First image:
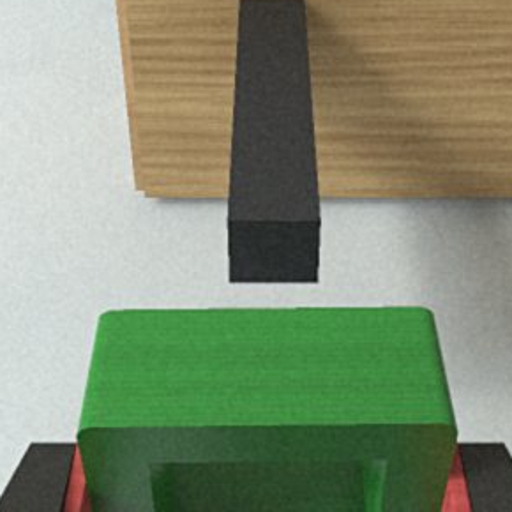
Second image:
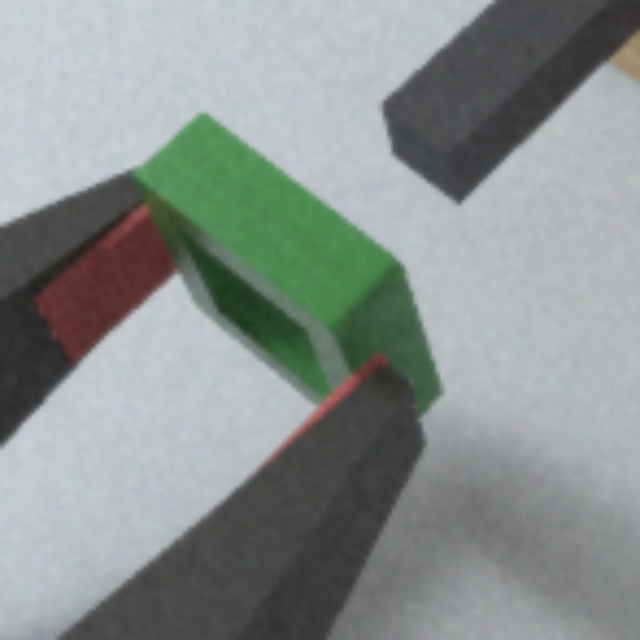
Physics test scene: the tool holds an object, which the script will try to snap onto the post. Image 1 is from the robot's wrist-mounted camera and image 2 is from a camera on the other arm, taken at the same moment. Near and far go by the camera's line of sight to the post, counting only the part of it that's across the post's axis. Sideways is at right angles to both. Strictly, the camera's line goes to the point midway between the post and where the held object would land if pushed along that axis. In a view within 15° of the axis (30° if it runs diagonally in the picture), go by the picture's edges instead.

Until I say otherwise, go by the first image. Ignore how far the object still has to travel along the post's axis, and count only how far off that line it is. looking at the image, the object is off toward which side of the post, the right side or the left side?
the left side
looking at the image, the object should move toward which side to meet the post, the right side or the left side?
the right side
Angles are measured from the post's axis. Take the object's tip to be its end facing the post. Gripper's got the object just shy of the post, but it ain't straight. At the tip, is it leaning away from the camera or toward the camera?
Toward
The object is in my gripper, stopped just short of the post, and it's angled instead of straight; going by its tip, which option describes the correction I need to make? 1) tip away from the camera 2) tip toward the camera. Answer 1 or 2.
1
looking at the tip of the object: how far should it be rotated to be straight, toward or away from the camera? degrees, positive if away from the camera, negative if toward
+2°
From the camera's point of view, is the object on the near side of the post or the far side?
The far side.
